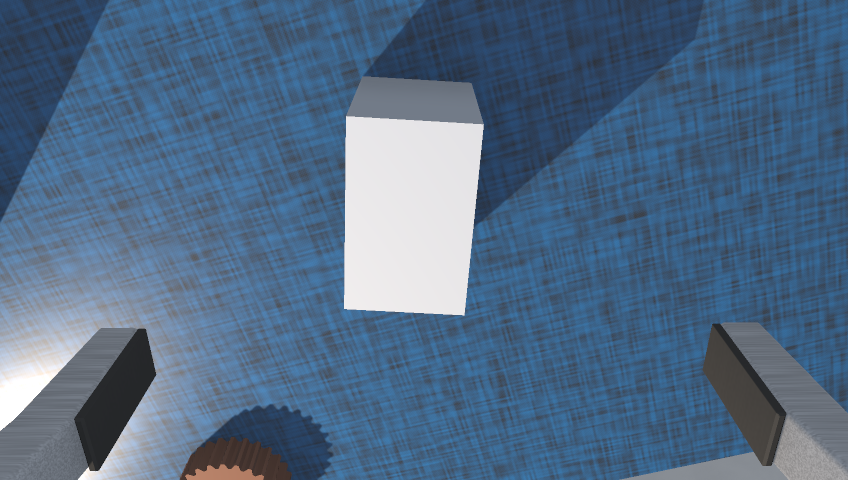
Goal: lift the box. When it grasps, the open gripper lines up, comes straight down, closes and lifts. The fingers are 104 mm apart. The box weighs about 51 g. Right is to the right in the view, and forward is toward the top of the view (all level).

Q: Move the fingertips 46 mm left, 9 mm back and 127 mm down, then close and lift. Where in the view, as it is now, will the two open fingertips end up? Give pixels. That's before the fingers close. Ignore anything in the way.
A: (160, 171) and (443, 168)

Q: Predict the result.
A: A finger hits the box on the way in.
